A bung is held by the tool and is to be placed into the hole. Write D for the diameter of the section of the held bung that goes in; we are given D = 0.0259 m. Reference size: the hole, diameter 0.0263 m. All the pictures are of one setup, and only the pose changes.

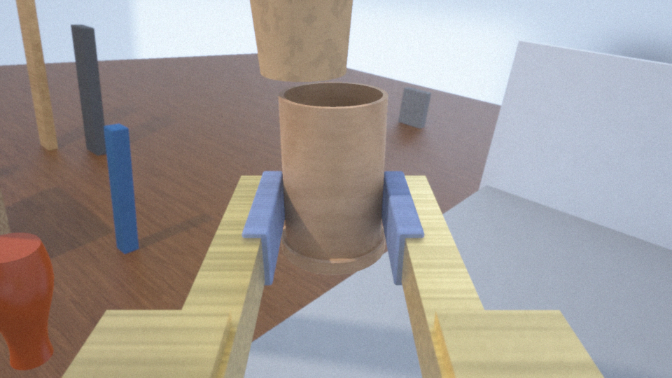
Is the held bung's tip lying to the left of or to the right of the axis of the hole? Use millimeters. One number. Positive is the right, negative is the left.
-7.8

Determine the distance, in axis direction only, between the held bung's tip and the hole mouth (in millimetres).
5.3

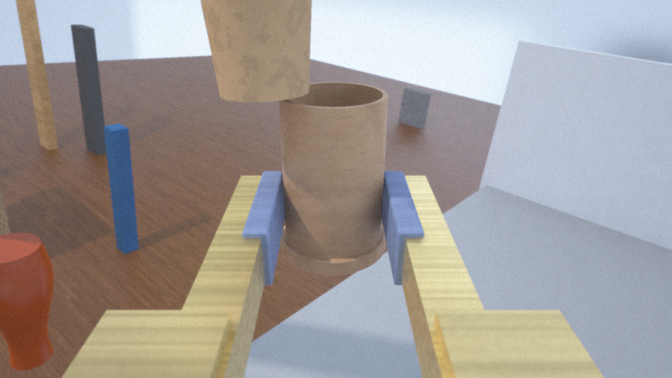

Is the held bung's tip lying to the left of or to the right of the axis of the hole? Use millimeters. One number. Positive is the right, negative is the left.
-17.7

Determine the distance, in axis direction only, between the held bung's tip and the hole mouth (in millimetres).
1.1

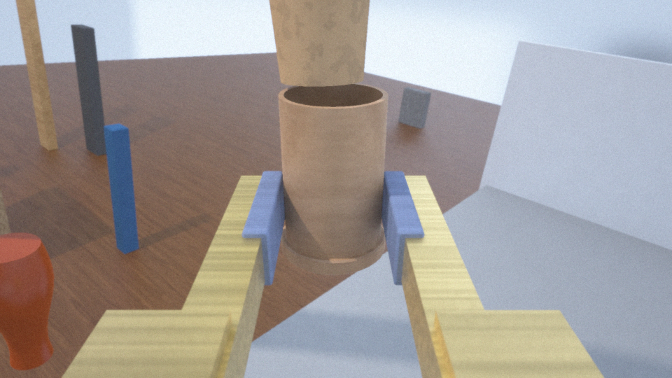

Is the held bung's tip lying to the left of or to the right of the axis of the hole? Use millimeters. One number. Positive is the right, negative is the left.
-2.9

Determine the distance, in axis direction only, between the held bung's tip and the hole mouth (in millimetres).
2.5

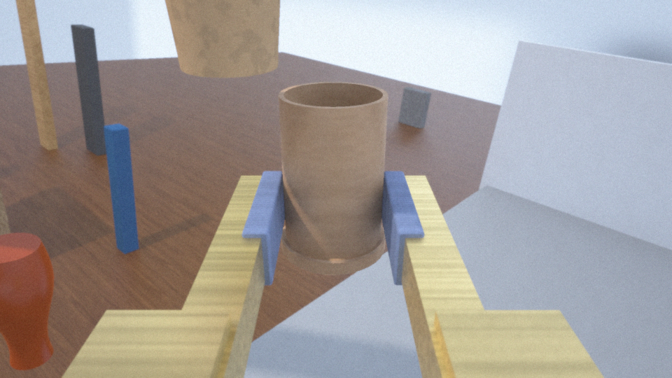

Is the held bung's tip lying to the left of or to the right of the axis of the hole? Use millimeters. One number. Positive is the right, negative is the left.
-25.3

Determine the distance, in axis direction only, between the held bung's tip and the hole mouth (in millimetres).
9.0

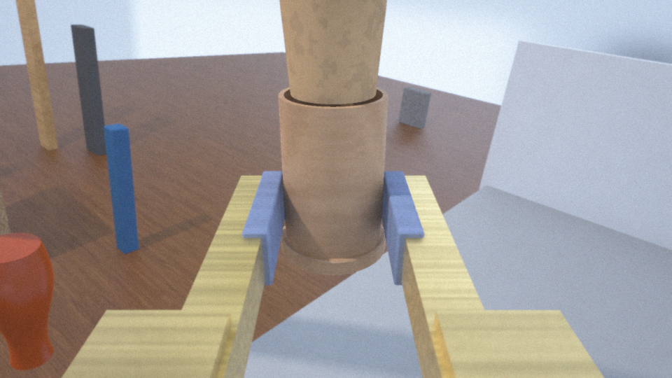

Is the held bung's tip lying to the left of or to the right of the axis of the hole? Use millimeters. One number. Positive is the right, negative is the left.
0.0

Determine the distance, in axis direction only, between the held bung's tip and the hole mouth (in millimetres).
0.2

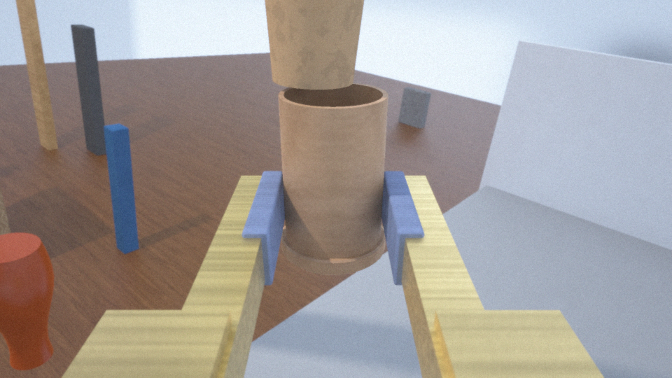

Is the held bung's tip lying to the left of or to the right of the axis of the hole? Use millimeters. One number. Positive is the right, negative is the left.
-5.5

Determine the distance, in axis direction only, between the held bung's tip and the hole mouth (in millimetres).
1.6

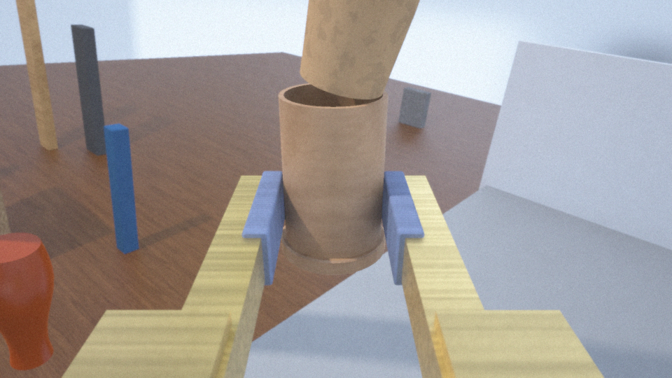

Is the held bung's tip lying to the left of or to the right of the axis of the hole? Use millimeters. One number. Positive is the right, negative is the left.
2.3

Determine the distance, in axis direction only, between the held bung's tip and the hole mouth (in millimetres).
3.1
